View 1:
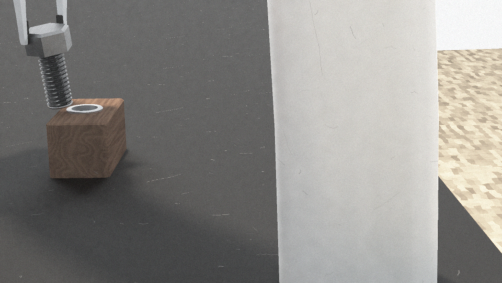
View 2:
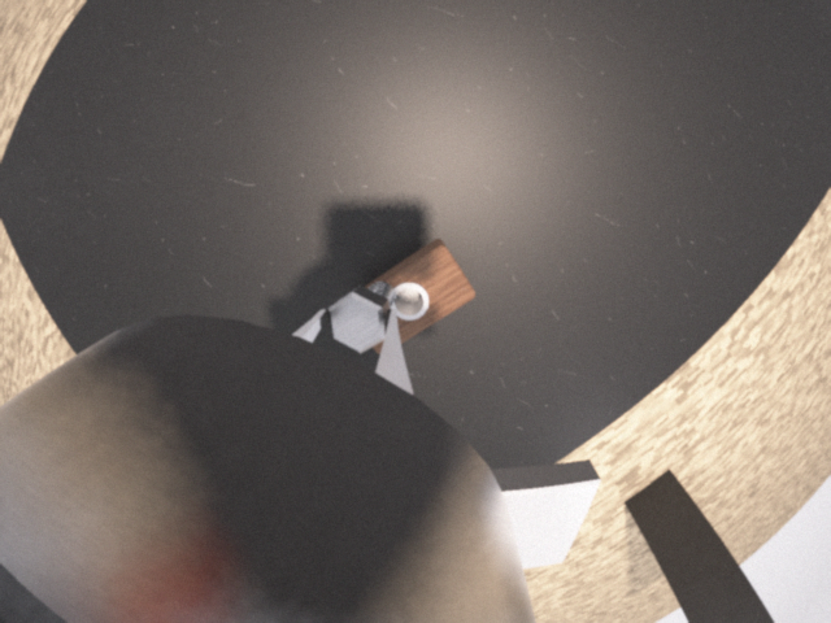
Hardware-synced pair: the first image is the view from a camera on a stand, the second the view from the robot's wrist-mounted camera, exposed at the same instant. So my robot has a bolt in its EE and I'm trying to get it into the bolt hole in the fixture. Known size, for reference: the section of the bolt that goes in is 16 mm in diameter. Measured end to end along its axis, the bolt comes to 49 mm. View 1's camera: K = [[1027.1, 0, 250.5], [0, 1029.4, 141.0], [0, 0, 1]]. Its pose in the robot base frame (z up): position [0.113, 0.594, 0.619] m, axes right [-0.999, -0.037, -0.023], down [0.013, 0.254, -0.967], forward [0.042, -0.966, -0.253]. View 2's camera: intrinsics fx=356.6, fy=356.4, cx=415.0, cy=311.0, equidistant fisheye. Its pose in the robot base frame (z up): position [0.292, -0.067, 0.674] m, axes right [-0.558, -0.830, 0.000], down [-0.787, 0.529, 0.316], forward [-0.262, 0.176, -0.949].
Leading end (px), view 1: (60, 105)
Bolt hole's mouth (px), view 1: (84, 108)
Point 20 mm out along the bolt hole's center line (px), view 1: (82, 76)
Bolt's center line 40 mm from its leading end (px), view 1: (48, 43)
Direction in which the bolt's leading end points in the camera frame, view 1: [0.11, 0.92, 0.37]
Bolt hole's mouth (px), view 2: (409, 302)
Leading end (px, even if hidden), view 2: (382, 294)
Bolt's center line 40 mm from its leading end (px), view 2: (361, 318)
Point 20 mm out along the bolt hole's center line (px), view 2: (408, 313)
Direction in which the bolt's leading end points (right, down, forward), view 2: [0.15, -0.31, 0.94]
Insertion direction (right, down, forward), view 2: [0.00, -0.32, 0.95]
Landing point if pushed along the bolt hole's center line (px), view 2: (383, 292)
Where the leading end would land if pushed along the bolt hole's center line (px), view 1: (60, 111)
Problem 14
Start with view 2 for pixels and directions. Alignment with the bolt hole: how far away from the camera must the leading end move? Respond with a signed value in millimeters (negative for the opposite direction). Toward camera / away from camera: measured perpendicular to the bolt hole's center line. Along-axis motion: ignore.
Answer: +2.7
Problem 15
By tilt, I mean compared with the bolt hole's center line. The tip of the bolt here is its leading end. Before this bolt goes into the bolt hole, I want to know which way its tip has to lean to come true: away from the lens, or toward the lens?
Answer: Away from the lens
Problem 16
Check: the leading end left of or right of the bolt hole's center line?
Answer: Left
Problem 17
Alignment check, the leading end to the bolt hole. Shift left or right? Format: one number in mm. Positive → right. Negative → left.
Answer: +15.8
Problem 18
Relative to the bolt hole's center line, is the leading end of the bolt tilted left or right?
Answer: Right
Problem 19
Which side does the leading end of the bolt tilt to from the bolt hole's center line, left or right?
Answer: Right
